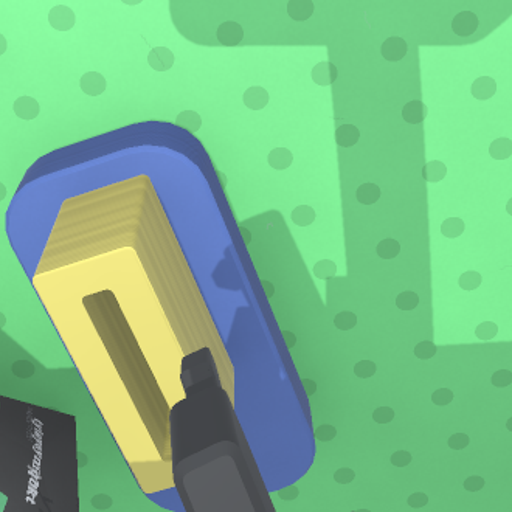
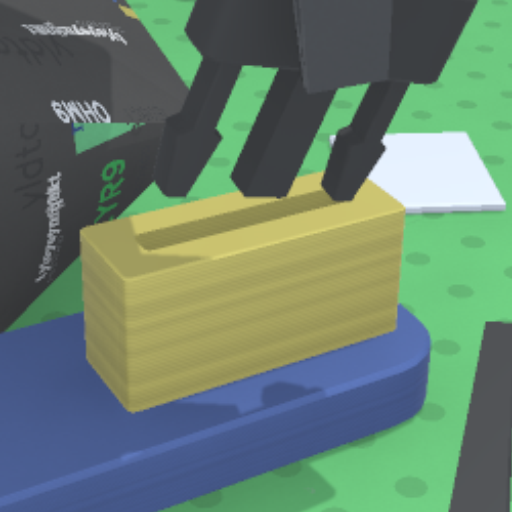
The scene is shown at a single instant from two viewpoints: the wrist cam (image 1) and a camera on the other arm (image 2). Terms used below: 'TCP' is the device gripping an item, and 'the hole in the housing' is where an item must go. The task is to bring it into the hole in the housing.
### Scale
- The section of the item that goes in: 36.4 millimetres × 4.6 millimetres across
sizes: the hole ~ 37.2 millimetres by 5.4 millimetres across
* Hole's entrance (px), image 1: (138, 379)
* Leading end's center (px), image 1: (234, 449)
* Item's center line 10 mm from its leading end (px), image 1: (242, 486)
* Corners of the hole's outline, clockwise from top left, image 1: (79, 297), (110, 287), (192, 454), (163, 463)
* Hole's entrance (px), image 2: (248, 216)
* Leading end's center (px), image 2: (256, 190)
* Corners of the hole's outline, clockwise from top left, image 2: (131, 235), (339, 185), (356, 199), (146, 251)
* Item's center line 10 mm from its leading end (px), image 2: (283, 132)
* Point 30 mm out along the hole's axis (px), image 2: (250, 37)
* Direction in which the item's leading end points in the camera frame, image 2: [-0.42, 0.79, 0.45]
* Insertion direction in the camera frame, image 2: [-0.07, 0.87, 0.48]
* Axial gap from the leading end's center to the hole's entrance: 1.3 cm
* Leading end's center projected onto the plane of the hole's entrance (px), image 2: (255, 269)
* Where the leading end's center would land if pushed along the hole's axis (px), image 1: (233, 385)

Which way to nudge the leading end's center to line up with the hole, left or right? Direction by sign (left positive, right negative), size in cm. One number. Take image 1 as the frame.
+1.6

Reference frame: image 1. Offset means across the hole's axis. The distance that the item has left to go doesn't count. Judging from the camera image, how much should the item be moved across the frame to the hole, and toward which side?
16 mm toward the left

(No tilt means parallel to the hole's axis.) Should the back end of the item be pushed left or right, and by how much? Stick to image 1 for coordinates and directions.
Left, 5°

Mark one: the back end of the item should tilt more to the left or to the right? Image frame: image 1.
left

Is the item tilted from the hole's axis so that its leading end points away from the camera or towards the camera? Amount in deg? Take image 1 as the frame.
20° away

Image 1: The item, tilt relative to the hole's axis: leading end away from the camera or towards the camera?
Away
